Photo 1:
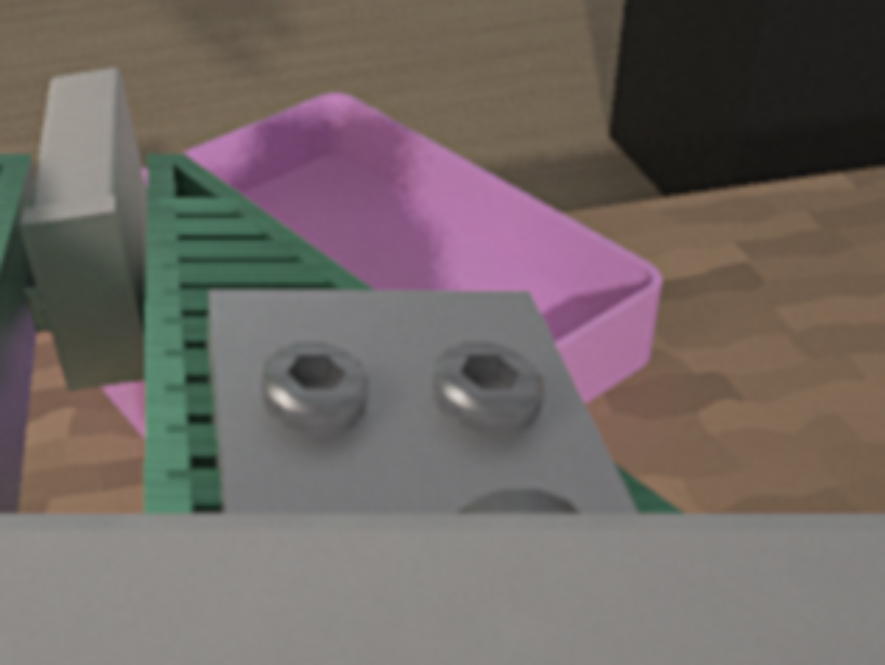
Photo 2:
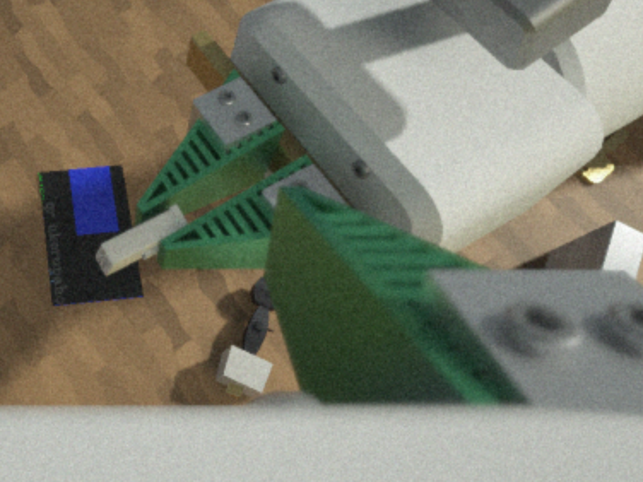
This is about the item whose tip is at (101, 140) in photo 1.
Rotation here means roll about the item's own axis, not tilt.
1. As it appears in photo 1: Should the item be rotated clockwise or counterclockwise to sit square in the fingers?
clockwise

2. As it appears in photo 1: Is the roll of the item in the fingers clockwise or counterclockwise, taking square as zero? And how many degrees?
counterclockwise, 10 deg

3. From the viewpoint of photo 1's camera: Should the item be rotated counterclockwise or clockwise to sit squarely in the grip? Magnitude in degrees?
clockwise, 10 deg
